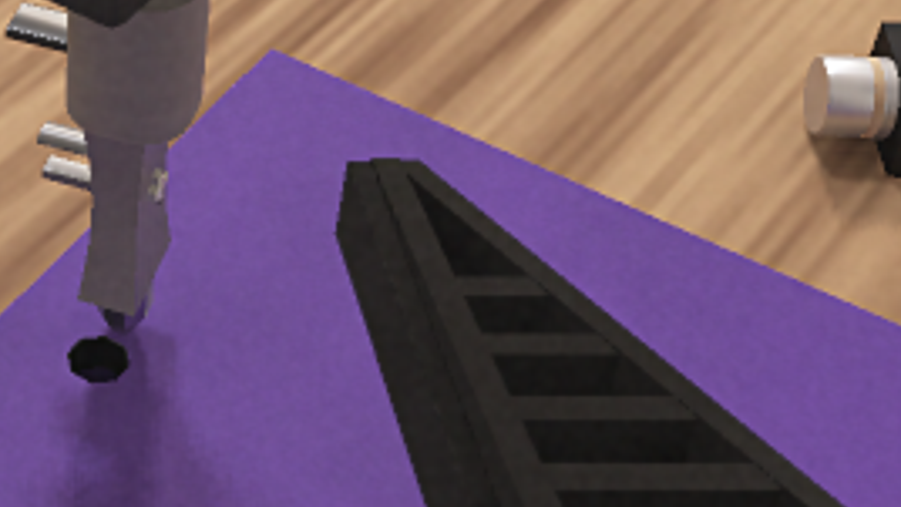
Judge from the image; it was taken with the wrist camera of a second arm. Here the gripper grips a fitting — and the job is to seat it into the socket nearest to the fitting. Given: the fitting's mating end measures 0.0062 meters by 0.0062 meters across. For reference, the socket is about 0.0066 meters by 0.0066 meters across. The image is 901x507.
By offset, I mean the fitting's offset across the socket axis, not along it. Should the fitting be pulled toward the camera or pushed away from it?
pulled
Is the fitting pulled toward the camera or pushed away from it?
pushed
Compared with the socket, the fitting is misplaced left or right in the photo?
Right
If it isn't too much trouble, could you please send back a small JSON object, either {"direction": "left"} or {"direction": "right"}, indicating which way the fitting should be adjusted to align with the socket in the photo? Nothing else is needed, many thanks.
{"direction": "left"}
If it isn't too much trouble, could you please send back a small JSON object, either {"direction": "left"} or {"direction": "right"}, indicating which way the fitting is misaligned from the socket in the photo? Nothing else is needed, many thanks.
{"direction": "right"}
